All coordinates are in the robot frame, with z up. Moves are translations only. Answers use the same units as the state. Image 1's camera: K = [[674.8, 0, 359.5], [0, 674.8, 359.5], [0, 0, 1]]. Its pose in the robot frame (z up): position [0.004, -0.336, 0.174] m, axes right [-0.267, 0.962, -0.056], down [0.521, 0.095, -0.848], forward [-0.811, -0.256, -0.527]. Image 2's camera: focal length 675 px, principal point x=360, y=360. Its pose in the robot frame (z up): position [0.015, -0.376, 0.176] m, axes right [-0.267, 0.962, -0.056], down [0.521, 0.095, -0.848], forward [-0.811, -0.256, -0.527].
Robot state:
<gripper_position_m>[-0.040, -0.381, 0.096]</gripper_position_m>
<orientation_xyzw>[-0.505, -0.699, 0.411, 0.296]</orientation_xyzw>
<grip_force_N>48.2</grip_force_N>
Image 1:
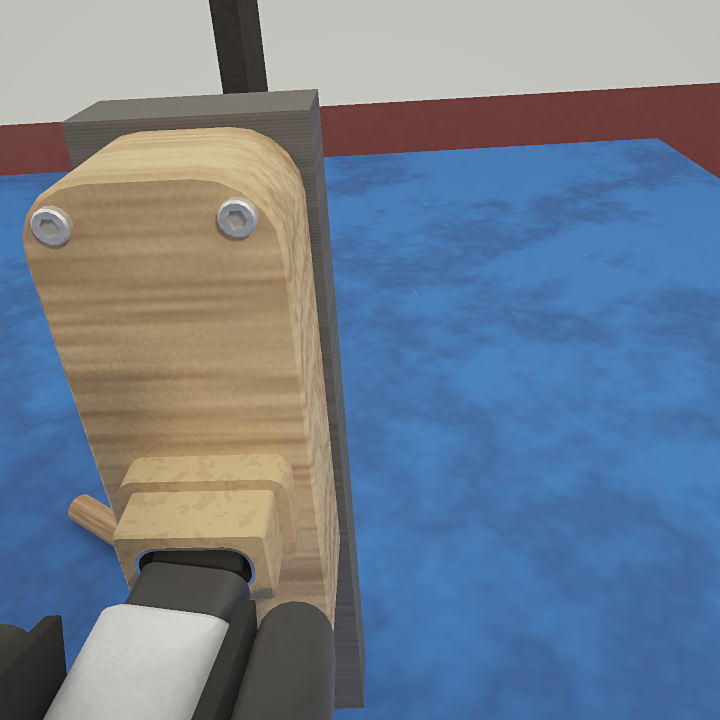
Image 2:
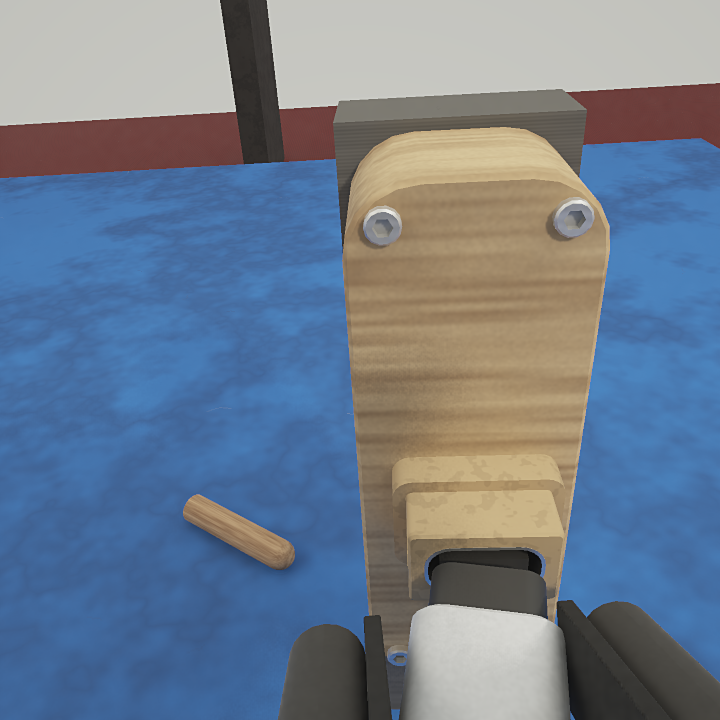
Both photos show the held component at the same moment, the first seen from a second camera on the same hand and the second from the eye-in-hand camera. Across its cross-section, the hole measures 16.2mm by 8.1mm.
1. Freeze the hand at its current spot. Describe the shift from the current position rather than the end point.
[0.000, 0.000, 0.000]
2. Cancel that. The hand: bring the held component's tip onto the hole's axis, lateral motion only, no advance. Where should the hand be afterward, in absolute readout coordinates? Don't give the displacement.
[-0.040, -0.381, 0.097]
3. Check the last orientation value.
[-0.505, -0.699, 0.411, 0.296]
